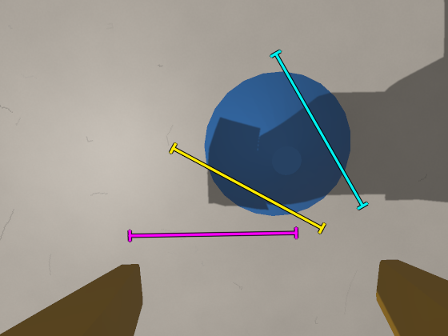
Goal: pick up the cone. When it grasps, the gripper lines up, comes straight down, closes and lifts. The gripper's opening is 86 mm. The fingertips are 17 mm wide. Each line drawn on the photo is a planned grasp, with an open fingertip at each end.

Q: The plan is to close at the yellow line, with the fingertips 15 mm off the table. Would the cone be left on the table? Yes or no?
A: Yes
